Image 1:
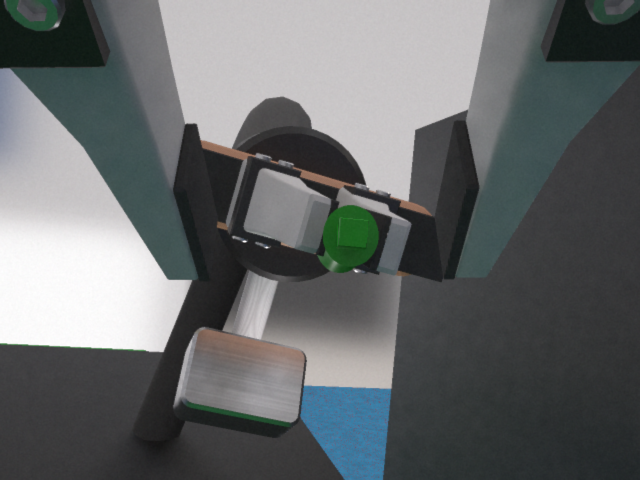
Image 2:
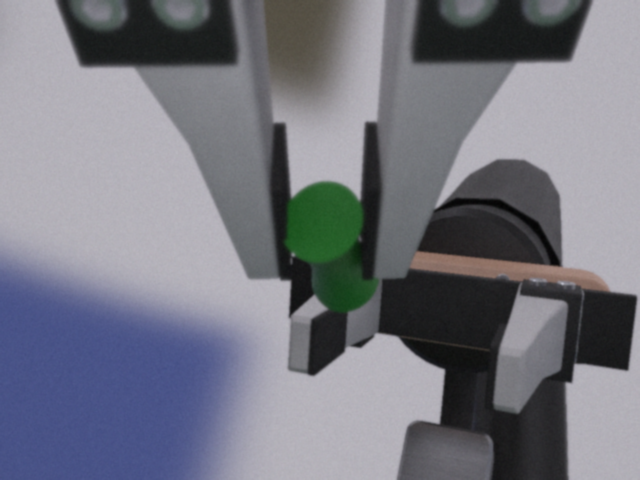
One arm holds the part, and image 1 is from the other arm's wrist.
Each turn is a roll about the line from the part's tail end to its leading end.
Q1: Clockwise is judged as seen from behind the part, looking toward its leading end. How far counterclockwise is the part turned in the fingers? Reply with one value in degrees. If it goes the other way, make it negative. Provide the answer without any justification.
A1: -9
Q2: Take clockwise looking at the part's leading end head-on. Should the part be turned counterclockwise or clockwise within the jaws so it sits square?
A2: Clockwise
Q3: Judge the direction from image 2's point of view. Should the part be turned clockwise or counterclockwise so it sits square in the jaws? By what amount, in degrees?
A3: Counterclockwise, 9°
